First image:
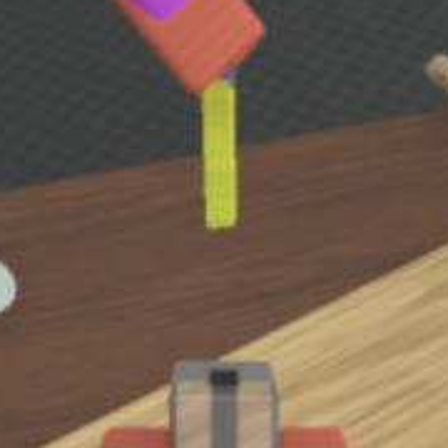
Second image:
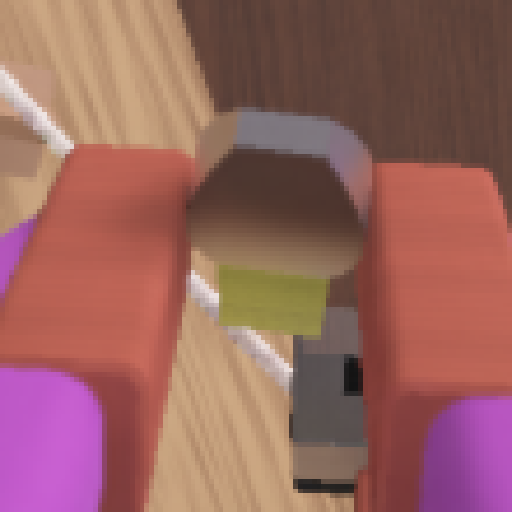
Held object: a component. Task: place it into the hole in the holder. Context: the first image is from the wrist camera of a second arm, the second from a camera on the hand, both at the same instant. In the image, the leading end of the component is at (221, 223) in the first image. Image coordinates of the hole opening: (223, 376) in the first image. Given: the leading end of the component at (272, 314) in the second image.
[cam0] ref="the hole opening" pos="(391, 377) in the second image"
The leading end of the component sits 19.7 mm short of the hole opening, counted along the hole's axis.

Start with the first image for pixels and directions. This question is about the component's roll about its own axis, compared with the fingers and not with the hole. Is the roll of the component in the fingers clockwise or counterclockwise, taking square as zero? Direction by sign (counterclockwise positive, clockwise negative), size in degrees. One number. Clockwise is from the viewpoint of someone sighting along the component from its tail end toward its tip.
-4
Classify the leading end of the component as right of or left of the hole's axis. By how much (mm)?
0 mm
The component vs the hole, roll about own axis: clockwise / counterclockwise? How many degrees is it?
4 deg clockwise
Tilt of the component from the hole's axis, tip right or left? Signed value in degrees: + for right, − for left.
+1
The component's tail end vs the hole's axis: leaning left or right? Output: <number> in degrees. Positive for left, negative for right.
+1
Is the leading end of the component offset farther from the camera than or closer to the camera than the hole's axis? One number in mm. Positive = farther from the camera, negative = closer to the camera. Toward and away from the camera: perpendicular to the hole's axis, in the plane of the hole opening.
+11
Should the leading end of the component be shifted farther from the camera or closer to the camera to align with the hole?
closer
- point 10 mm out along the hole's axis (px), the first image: (223, 304)
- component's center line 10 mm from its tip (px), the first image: (219, 149)
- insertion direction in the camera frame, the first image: [0.00, 0.95, 0.32]
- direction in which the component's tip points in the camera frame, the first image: [0.02, 0.93, 0.36]
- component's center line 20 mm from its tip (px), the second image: (276, 241)
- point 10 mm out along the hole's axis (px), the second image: (395, 348)
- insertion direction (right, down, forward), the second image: [0.02, 0.35, 0.94]
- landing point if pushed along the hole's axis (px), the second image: (277, 374)
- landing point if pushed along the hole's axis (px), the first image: (221, 358)
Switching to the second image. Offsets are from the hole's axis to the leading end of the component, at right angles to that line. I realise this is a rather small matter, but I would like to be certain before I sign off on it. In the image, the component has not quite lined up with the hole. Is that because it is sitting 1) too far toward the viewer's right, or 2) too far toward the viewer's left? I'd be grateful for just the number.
2
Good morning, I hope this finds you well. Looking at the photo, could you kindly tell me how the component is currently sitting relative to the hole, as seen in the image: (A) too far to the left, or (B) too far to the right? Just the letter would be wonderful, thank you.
A
